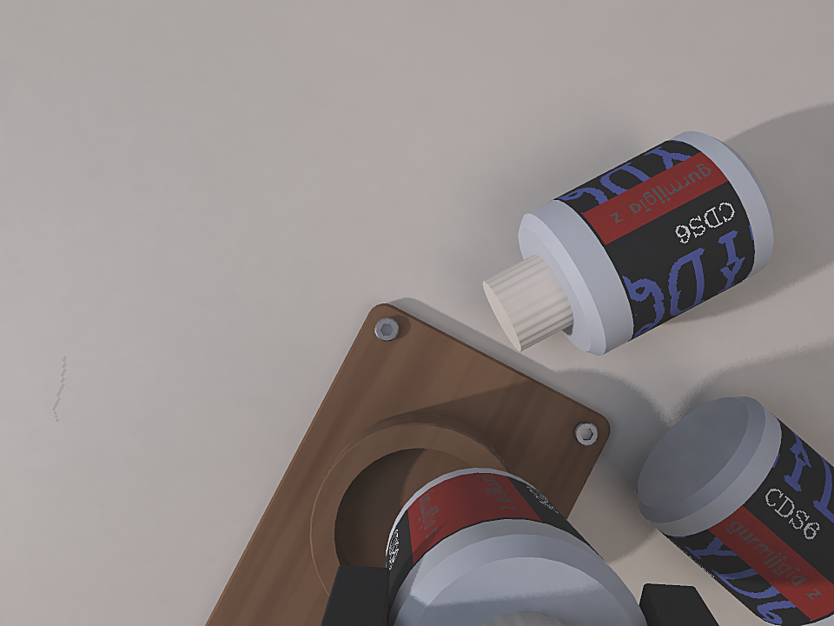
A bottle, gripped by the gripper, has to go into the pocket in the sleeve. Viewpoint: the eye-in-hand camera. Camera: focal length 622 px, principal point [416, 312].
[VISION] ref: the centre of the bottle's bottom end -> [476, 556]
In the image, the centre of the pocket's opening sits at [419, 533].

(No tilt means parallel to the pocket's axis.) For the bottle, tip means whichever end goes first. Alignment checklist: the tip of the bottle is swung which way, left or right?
left
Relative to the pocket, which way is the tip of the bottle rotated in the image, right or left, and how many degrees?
Left, 2 degrees
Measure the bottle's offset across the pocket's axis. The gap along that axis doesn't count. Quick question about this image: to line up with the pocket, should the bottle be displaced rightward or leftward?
It should be displaced leftward.
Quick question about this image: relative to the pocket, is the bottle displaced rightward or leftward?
It's displaced rightward.
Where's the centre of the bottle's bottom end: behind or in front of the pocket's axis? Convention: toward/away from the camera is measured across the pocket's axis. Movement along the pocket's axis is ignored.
behind
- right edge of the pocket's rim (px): [503, 520]
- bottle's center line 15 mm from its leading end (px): [489, 591]
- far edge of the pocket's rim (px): [432, 618]
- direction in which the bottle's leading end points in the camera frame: [-0.04, 0.03, 1.00]
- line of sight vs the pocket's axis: 18 degrees
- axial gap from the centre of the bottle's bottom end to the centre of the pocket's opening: 11.5 mm
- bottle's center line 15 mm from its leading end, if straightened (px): [486, 591]
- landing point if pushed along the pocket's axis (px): [470, 535]
